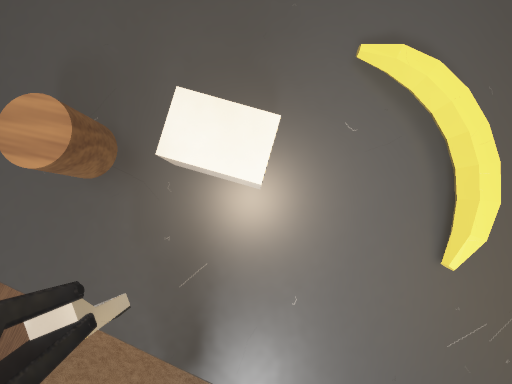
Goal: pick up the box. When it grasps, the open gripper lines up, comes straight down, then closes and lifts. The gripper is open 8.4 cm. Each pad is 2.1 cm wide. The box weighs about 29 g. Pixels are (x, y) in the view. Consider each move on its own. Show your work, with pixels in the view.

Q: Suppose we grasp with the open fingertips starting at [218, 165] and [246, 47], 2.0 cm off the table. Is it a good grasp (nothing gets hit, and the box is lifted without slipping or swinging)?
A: Way in: a finger hits the box at [230, 165].
Answer: No

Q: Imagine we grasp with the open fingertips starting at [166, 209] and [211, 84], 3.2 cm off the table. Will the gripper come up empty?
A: Way in: clear.
The fingers overlap it by 0.9 cm from their tips.
Width at the pads: 4.5 cm
Once gripped, the pads press on it about 5° from head-on.
Weight: about 29 g
Center of mass: [222, 142], 1.7 cm horizontally from the middle of where it's gripped
The pads can hold that.
Answer: No.
